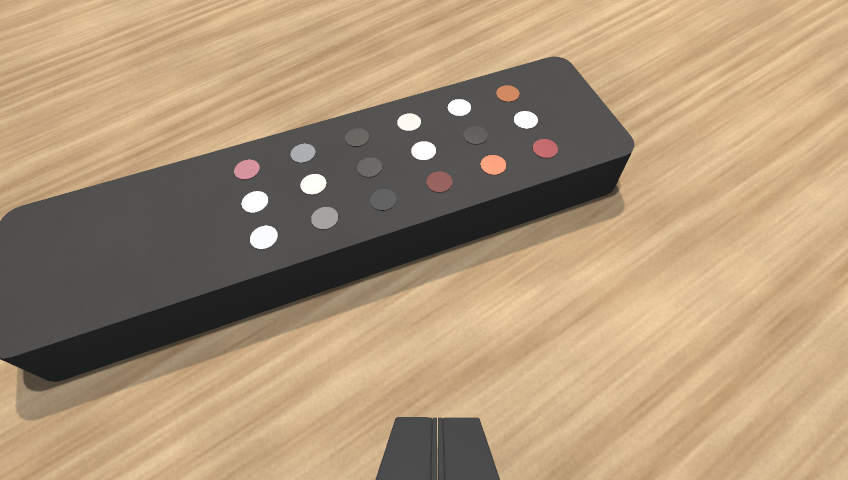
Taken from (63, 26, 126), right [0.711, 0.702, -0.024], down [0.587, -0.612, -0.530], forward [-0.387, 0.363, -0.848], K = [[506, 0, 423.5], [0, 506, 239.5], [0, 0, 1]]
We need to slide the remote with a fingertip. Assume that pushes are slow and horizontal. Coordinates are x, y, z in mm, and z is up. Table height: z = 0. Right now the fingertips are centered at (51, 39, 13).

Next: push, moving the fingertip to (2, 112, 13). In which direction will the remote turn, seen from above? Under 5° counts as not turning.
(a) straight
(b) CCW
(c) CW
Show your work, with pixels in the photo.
The push goes from (437, 456) to (488, 144).
In the photo, it goes mostly up.
The center of mass is at (333, 199). Projected to the push's height, it's at (331, 192).
The push's line passes right of the center of mass.
Pushing up, right of the center of mass, turns it counterclockwise.
Answer: b

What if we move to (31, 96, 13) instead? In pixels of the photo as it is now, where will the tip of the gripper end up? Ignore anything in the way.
(531, 232)

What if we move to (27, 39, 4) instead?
(363, 385)

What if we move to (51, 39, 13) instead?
(438, 455)
